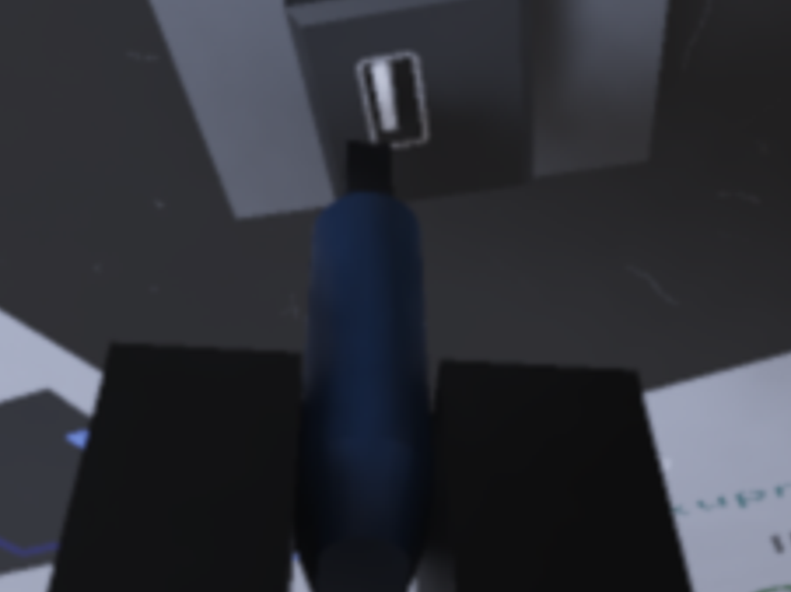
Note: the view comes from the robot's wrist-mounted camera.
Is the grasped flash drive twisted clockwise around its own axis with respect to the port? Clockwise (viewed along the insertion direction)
Yes
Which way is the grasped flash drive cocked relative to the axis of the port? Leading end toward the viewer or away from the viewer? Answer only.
Away
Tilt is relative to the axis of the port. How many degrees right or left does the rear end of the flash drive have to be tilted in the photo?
2° right.
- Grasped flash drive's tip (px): (364, 191)
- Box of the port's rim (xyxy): [360, 54, 424, 146]
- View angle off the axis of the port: 47°
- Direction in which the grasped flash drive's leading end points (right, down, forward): [0.06, -0.68, 0.73]
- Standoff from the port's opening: 10.9 mm
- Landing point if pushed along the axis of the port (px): (358, 109)
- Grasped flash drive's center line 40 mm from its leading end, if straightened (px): (391, 579)
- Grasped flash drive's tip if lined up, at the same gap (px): (401, 185)
